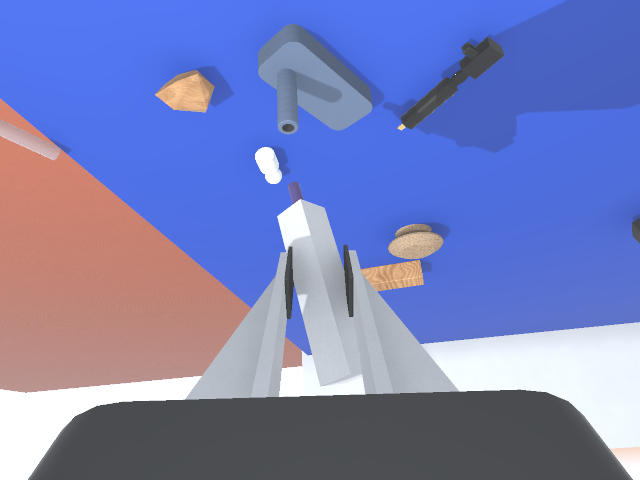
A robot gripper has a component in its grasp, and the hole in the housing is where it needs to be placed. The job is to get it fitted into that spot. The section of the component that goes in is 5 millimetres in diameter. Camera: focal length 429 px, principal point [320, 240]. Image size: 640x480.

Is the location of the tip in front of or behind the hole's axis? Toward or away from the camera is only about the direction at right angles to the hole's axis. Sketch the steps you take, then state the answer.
Tip at [293, 184], hole at [288, 128]
Gap along the axis ≈ 29.5 mm
Pushed straight in, it lands at [291, 131]
Its miss has a component of 3.3 px away from the viewer
Scale that way ≈ 1.48 px/mm
Offset = 3.3 / 1.48 = 2.2 mm
So: Behind
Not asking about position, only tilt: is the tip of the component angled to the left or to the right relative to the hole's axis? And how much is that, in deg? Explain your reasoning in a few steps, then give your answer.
Tip at [293, 184]
50 mm back along its center line: [323, 292]
If it were straight, that would be at [297, 295]
The difference has a component of 26.6 px to the right
At about 2.65 px/mm, that's 26.6 / 2.65 = 10.0 mm
Its back end leans asin(10.0 / 50) = 12° that way, so its tip points to the left
So: 12° left
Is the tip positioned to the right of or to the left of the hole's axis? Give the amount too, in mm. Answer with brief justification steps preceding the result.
Tip at [293, 184], hole at [288, 128]
Gap along the axis ≈ 29.5 mm
Pushed straight in, it lands at [291, 131]
Its miss has a component of 3.3 px to the right
Scale that way ≈ 2.19 px/mm
Offset = 3.3 / 2.19 = 1.5 mm
So: 1.5 mm right
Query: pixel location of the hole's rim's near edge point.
[288, 123]
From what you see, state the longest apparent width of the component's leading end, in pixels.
12
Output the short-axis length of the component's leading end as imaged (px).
6
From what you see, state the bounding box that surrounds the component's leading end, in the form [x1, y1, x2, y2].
[287, 181, 299, 188]
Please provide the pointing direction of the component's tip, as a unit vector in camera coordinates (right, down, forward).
[-0.26, -0.87, 0.43]
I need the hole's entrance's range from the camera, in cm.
20.2 cm
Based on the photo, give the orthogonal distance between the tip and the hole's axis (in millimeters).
2.7
